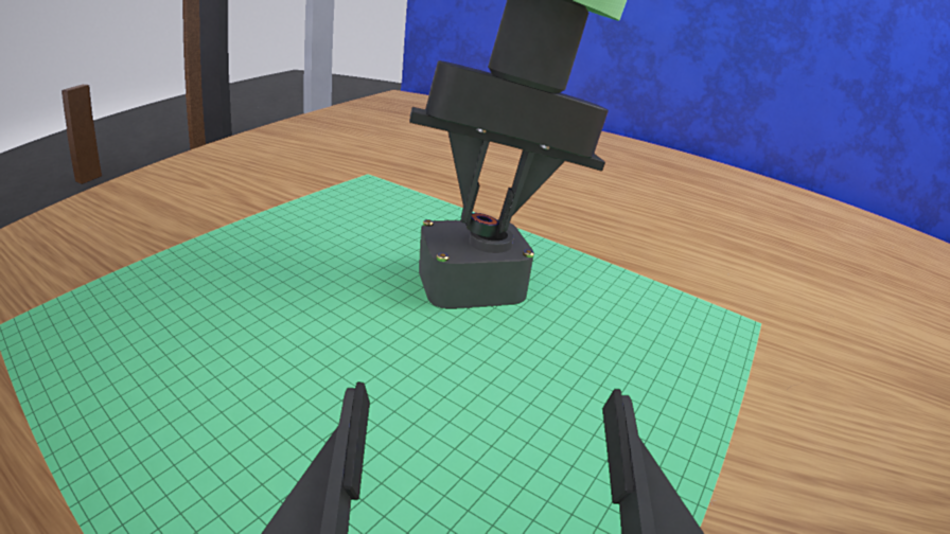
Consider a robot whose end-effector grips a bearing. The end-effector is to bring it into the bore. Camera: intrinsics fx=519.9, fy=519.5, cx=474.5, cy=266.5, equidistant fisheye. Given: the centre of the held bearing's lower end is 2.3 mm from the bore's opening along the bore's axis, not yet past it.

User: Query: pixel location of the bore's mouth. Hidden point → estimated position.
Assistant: (491, 233)
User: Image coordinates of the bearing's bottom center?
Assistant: (481, 230)
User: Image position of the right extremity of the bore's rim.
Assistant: (508, 235)
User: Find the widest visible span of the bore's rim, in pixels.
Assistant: 32 px
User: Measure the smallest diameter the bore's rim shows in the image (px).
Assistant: 14 px
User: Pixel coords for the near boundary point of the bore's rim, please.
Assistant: (491, 240)
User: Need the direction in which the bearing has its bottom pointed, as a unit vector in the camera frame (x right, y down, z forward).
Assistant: [-0.26, 0.88, 0.40]
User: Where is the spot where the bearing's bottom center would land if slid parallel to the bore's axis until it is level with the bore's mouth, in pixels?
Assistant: (480, 233)
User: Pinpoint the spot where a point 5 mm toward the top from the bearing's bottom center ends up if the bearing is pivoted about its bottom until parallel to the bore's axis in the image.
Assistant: (482, 221)
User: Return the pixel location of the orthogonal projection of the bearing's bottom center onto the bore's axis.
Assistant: (492, 229)
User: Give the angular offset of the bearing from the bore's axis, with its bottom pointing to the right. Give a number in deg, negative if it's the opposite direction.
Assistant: -9.2
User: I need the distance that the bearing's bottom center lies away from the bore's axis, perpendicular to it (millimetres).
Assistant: 6.5 mm
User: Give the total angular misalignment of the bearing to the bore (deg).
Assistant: 10.8°
